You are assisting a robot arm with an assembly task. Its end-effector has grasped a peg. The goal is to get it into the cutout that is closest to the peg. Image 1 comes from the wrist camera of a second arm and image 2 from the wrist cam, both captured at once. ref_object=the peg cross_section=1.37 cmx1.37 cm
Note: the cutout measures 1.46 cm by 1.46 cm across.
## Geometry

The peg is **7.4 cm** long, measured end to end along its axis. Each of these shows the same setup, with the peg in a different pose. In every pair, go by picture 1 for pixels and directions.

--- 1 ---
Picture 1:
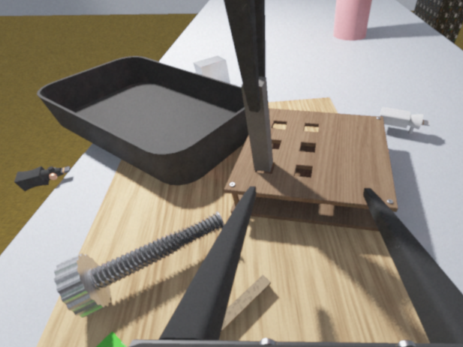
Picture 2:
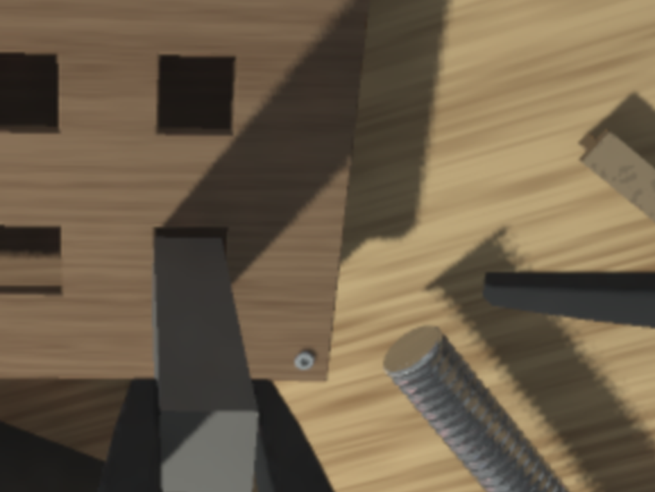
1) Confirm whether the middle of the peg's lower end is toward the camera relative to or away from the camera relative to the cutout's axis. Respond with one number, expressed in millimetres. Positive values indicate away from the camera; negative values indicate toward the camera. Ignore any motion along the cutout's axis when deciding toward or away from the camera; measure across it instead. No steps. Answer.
1.1
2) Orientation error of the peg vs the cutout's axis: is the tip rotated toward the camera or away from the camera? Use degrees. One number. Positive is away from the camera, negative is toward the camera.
0.0
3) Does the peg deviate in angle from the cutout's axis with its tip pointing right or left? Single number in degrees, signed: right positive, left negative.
0.0
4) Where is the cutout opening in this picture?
[265, 167]
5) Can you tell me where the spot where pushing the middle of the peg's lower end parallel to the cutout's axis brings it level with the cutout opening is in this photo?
[263, 166]
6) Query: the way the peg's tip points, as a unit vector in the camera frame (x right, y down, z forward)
[0.00, 0.67, 0.74]

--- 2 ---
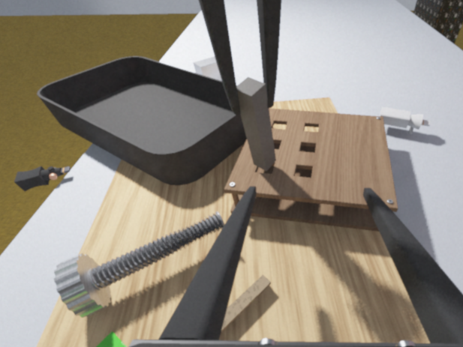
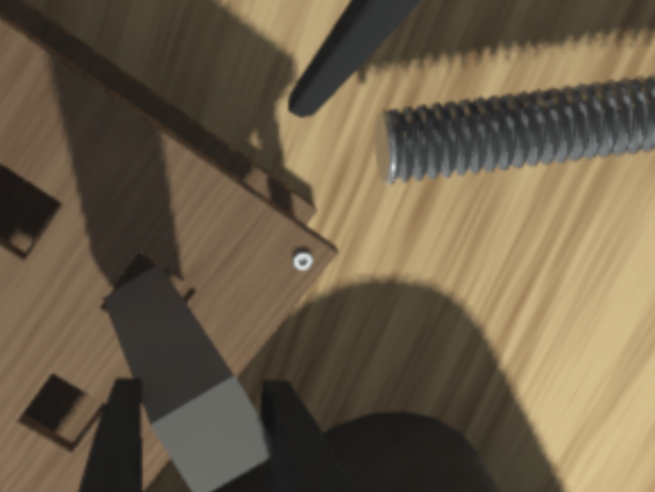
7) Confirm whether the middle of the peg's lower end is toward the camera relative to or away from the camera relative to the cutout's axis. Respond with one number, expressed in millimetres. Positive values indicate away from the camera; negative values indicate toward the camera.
0.0
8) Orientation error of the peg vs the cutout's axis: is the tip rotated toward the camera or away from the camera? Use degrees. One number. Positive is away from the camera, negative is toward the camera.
10.2
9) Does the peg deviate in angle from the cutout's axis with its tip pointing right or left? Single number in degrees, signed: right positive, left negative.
3.3
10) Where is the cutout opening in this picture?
[265, 167]
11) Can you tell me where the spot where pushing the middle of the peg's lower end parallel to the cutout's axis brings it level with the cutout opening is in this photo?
[265, 167]
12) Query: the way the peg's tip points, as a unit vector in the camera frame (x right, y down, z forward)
[0.03, 0.53, 0.85]

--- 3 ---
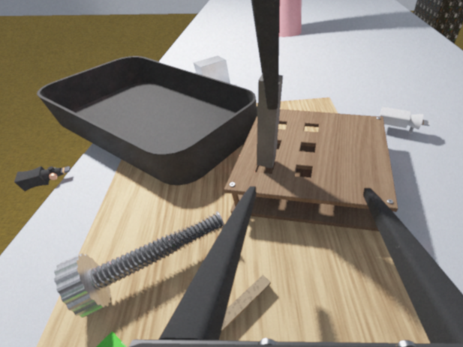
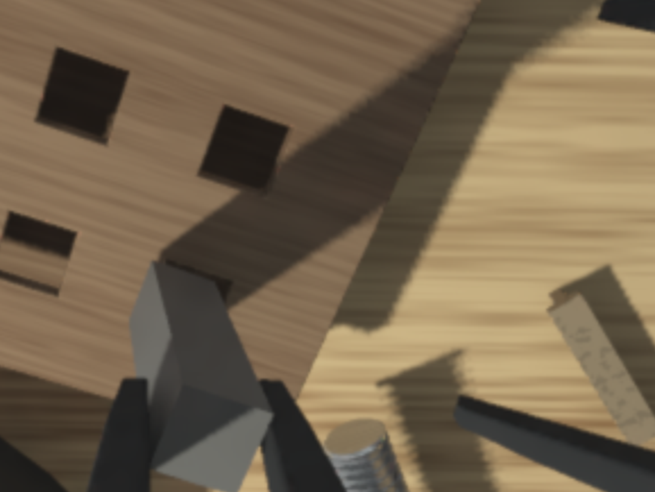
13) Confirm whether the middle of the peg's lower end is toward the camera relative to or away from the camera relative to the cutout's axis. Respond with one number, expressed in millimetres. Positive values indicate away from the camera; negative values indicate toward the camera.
3.6
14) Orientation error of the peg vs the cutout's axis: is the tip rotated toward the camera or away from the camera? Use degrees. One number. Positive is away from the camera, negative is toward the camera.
2.4
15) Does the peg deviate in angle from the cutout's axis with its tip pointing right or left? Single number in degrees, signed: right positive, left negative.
-6.8
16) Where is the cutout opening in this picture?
[265, 167]
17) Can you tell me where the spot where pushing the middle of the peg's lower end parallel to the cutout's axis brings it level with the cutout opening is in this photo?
[266, 164]
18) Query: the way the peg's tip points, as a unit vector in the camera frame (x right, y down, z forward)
[-0.12, 0.65, 0.75]
